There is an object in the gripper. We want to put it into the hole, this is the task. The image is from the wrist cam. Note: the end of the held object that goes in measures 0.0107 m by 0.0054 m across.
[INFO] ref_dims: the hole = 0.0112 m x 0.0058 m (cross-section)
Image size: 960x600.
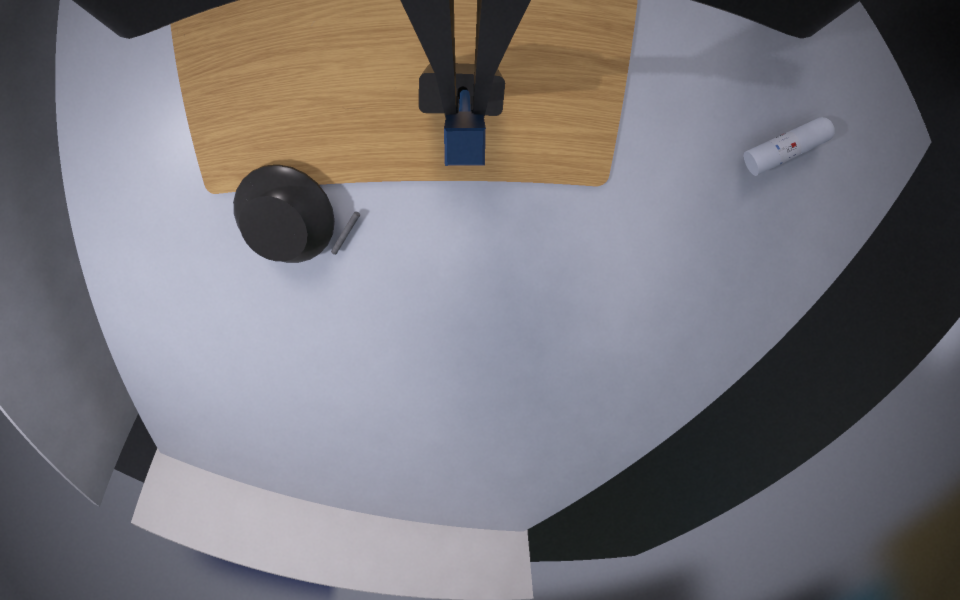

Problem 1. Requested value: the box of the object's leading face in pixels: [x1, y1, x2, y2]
[460, 89, 469, 107]
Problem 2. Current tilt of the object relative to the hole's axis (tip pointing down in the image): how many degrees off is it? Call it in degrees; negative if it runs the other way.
0
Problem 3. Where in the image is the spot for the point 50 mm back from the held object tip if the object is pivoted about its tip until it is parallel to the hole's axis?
[464, 121]
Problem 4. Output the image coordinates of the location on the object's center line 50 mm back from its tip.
[464, 121]
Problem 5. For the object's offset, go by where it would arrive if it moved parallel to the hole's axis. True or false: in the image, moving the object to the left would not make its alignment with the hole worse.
True
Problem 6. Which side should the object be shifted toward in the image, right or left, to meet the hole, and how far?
Left, 1.2 mm
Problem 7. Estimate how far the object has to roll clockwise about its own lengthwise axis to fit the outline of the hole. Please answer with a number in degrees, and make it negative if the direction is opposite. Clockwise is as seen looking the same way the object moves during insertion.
+3
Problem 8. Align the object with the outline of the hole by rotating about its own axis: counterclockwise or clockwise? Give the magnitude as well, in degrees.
clockwise, 3 deg
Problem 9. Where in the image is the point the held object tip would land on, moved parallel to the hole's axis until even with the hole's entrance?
[464, 96]
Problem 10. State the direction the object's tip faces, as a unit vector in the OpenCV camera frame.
[-0.03, -0.66, 0.75]
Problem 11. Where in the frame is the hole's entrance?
[462, 95]
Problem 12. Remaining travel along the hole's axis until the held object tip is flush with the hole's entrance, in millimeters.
Hard to tell from nearly end-on: roughly 3 to 28 mm. A side view would settle it.
